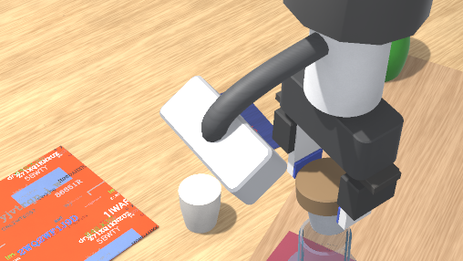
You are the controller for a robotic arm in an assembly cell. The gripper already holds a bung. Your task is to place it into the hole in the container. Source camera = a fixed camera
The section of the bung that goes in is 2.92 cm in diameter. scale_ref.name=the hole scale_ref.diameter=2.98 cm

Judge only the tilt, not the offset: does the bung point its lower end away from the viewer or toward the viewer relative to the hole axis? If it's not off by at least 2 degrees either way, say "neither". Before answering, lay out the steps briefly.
If it were straight, the bung would be seen about 41° from end-on
It's seen about 46° from end-on
Its tail end leans 46 - 41 = 5° away from the viewer, so its lower end points toward the viewer
Final answer: toward

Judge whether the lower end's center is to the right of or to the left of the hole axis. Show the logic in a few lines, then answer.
Lower end at (330, 220), hole at (325, 234)
Gap along the axis ≈ 19.3 mm
Pushed straight in, it lands at (328, 241)
Its miss has a component of 3.8 px to the right
Scale that way ≈ 1.56 px/mm
Offset = 3.8 / 1.56 = 2.4 mm
Final answer: right

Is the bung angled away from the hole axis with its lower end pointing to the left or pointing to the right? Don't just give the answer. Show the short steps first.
Lower end at (330, 220)
30 mm back along its center line: (329, 185)
If it were straight, that would be at (332, 188)
The difference has a component of 3.9 px to the left
At about 1.63 px/mm, that's 3.9 / 1.63 = 2.4 mm
Its tail end leans asin(2.4 / 30) = 5° that way, so its lower end points to the right
Final answer: right

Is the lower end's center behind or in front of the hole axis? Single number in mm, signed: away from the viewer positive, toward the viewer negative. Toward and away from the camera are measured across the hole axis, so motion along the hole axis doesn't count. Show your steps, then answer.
Lower end at (330, 220), hole at (325, 234)
Gap along the axis ≈ 19.3 mm
Pushed straight in, it lands at (328, 241)
Its miss has a component of 6.8 px toward the viewer
Scale that way ≈ 1.21 px/mm
Offset = 6.8 / 1.21 = 5.6 mm
Final answer: -5.6
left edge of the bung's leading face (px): (310, 220)
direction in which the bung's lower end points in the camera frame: [-0.02, 0.85, 0.53]
